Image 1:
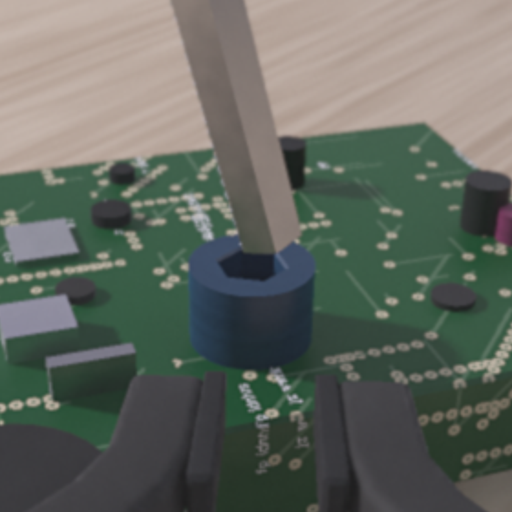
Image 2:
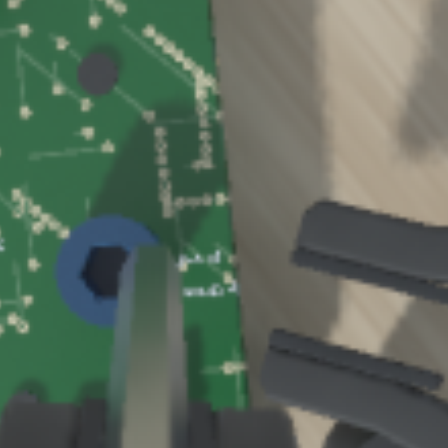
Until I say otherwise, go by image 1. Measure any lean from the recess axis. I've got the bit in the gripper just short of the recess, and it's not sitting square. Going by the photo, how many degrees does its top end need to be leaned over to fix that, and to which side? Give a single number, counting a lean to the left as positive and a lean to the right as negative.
-13.6°
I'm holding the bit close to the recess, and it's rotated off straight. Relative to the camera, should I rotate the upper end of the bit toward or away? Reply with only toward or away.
away
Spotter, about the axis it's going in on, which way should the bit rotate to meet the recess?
Counterclockwise
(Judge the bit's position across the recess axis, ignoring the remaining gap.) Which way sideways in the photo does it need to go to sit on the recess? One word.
left
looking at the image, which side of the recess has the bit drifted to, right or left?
right
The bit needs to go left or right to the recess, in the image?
Left
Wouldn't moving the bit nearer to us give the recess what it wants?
No
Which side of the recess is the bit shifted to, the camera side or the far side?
The camera side, 6.2 mm.
